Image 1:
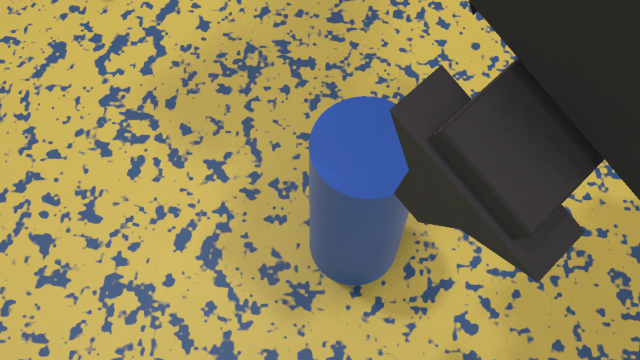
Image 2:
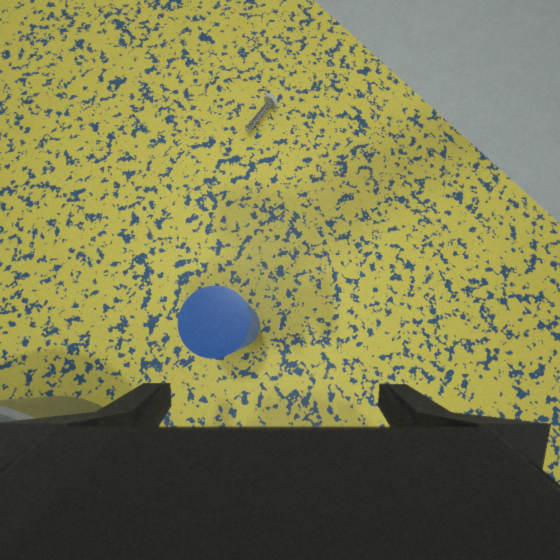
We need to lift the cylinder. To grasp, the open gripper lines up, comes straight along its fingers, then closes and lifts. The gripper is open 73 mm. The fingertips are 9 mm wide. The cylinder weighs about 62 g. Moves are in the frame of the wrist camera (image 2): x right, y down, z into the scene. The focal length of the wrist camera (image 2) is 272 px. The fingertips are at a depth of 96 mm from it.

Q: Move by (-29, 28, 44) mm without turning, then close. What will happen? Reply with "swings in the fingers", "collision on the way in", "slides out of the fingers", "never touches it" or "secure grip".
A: never touches it

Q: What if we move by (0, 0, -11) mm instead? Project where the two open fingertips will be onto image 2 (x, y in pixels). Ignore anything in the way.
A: (157, 408) and (390, 408)

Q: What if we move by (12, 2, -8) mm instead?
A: (198, 409) and (422, 409)

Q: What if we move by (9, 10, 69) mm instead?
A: (232, 363) and (352, 363)

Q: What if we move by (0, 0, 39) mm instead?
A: (202, 361) and (349, 361)
